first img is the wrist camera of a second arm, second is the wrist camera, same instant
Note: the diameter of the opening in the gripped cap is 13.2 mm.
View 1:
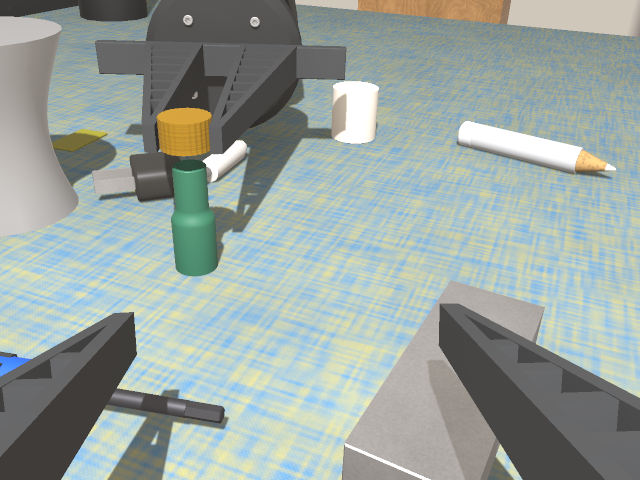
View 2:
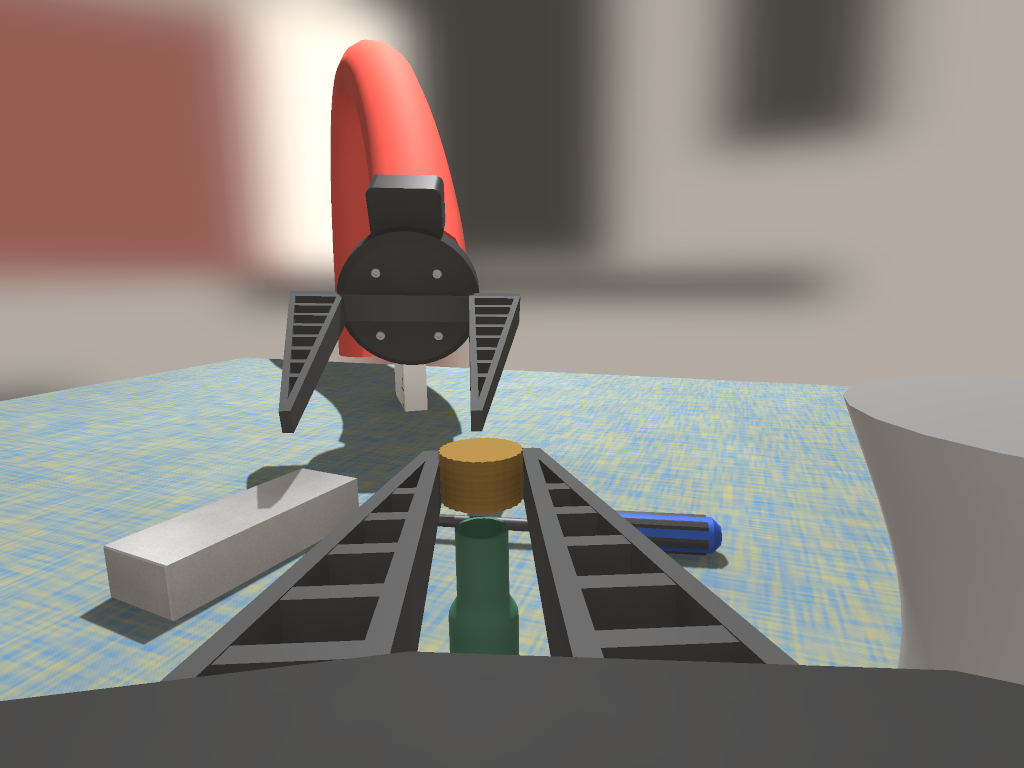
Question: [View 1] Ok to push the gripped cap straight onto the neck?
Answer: Yes. It's lined up and straight, so slide it straight on.
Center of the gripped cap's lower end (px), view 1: (186, 146)
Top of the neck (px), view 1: (189, 165)
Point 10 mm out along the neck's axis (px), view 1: (187, 139)
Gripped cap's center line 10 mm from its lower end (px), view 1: (184, 120)
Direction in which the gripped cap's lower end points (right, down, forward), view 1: [-0.03, 0.87, 0.49]
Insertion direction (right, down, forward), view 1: [-0.03, 0.87, 0.49]
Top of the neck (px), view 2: (481, 527)
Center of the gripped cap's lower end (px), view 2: (482, 497)
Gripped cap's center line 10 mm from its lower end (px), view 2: (481, 455)
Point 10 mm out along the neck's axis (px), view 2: (480, 486)
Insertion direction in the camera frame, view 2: [0.01, 0.98, 0.18]
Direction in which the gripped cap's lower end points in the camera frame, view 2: [0.01, 0.98, 0.18]
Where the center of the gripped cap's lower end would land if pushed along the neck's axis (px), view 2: (482, 527)
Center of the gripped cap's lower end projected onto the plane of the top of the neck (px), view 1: (188, 165)
